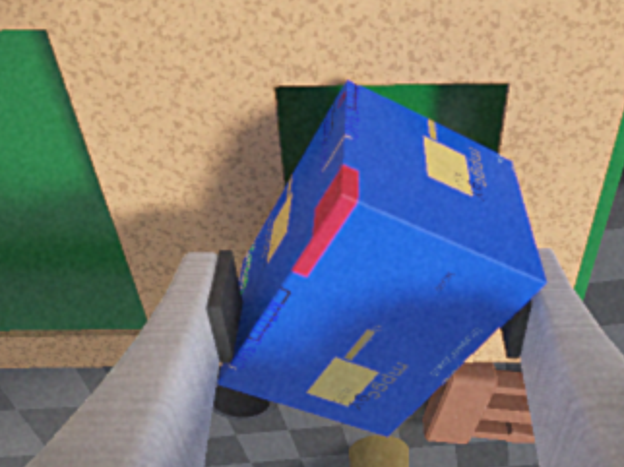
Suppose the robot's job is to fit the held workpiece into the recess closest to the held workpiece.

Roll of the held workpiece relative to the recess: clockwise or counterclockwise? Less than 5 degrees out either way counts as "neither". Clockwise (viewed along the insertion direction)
Clockwise
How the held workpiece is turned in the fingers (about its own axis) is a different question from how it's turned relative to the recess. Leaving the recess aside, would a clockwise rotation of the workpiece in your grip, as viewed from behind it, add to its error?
Yes
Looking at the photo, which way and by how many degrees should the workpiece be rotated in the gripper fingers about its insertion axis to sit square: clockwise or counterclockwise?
counterclockwise, 29°
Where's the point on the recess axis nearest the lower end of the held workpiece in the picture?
[390, 215]
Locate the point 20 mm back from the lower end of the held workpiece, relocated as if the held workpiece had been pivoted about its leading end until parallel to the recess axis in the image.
[370, 284]
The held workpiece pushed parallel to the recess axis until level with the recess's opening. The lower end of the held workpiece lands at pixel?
[368, 204]
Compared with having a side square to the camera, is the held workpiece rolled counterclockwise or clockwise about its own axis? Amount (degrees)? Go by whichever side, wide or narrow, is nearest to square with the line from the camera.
29 degrees clockwise
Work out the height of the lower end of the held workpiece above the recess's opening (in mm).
2.7
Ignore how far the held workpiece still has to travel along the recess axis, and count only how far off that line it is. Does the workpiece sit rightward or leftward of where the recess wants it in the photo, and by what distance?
Leftward, 4.1 mm
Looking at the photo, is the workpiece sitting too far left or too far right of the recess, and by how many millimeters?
Too far left, 4.1 mm
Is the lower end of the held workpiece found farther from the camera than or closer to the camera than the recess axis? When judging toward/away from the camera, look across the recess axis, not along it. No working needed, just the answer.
Closer
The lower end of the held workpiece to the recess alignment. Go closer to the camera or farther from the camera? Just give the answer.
Farther
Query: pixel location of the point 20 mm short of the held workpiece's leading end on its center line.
[369, 284]
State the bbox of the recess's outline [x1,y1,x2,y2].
[272, 81, 510, 302]
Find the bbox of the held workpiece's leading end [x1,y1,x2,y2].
[243, 78, 512, 312]
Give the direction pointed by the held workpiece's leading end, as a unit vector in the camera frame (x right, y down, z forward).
[0.01, -0.67, 0.74]
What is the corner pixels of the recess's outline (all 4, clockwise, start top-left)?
[272, 85], [510, 81], [478, 299], [297, 302]
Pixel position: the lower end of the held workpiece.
[369, 213]
